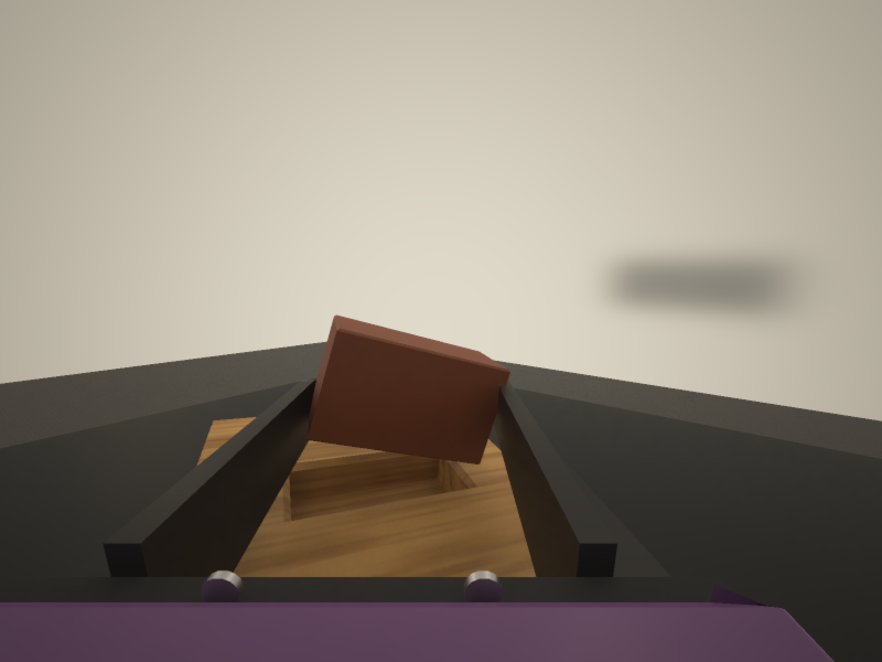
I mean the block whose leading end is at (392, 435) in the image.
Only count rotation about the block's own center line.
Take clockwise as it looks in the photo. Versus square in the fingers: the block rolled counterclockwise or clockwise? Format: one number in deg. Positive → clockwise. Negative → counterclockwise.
-17
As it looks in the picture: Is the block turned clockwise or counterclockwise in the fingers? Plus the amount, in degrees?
counterclockwise, 17°
